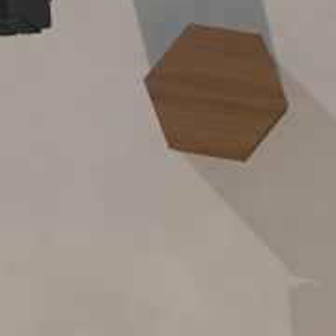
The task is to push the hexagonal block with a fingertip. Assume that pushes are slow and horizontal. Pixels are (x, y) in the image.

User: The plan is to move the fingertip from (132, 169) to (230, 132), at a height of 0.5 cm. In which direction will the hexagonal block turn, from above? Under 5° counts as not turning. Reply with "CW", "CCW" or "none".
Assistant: CCW
